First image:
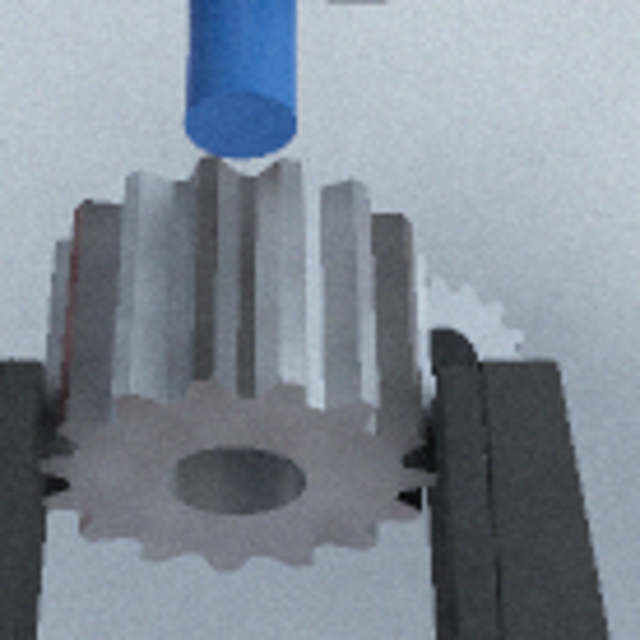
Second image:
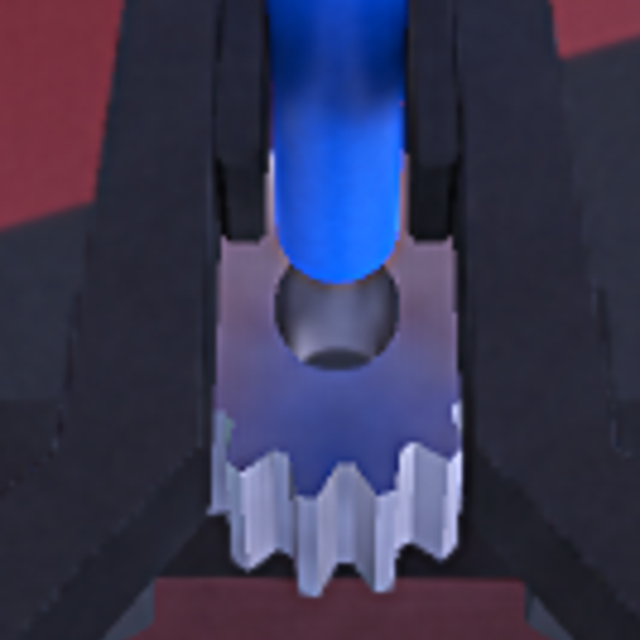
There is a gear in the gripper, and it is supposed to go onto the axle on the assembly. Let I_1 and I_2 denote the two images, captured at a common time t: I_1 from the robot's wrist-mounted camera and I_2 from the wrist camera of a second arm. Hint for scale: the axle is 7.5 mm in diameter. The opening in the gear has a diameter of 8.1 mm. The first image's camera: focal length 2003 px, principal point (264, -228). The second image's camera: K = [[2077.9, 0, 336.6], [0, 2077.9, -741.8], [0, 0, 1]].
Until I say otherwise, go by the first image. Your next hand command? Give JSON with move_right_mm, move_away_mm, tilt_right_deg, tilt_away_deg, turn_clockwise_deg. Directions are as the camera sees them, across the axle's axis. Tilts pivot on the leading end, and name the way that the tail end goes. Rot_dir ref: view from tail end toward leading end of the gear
{"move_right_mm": 0.0, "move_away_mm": 0.0, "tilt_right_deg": 0, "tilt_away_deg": 0, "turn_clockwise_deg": 0}

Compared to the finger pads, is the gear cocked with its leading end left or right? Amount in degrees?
0°

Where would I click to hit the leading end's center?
(238, 263)

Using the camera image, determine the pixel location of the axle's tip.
(240, 125)

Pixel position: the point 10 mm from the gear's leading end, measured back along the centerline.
(236, 412)

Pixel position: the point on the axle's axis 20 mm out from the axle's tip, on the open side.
(236, 405)

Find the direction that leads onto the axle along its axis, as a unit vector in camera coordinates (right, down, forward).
[0.00, -0.69, 0.72]

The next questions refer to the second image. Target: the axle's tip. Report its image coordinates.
(337, 221)

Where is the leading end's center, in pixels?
(337, 306)

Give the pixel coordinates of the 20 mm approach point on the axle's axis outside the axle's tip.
(337, 376)

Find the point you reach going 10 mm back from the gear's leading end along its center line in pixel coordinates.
(337, 379)

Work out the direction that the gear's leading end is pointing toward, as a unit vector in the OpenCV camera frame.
[0.00, -0.80, -0.61]

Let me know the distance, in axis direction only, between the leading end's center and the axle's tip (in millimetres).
10

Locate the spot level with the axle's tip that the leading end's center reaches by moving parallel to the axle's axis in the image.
(337, 221)

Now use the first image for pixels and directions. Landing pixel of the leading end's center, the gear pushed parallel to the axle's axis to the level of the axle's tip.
(240, 125)
